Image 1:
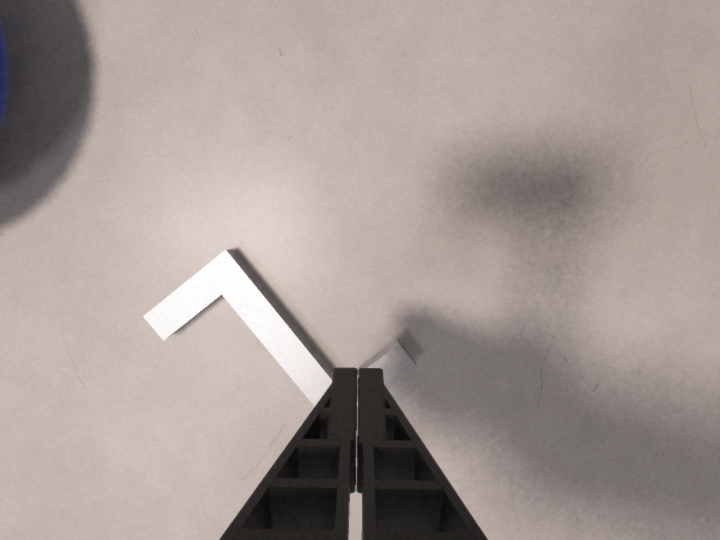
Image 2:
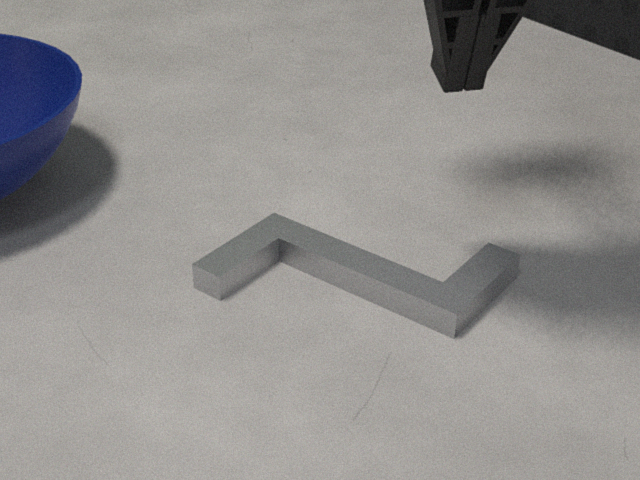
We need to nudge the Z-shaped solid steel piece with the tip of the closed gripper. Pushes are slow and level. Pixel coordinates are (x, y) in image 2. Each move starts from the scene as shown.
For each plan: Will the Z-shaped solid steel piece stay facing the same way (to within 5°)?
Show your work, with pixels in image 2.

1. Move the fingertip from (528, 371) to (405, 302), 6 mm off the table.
Center of mass: (357, 271)
Looking along the push, its line passes 2 mm left of the center of mass.
That leaves almost no lever to turn it.
Answer: Yes

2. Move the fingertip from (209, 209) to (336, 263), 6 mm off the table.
Center of mass: (357, 271)
The line of the push goes through the center of mass.
That leaves almost no lever to turn it.
Answer: Yes

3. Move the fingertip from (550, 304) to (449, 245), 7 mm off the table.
Center of mass: (357, 271)
Looking along the push, its line passes 47 mm right of the center of mass.
Pushing on the right turns it counterclockwise.
Answer: No
